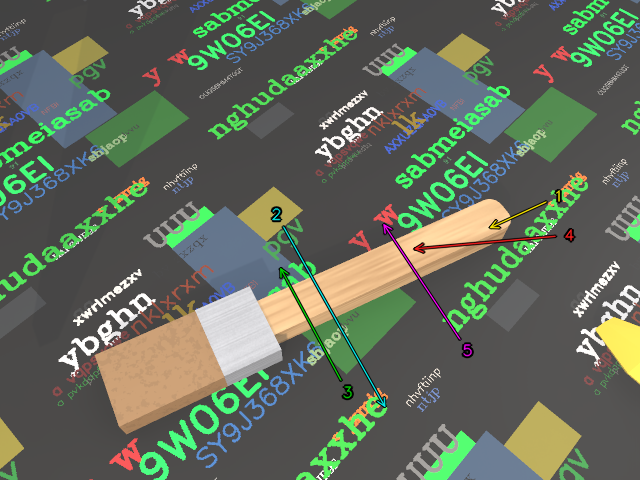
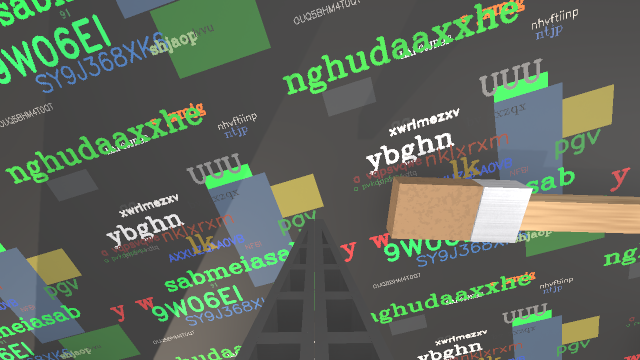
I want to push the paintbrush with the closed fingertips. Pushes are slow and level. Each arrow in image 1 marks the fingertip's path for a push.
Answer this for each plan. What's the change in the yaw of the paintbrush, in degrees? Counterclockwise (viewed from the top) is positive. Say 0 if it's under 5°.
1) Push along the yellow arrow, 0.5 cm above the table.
0
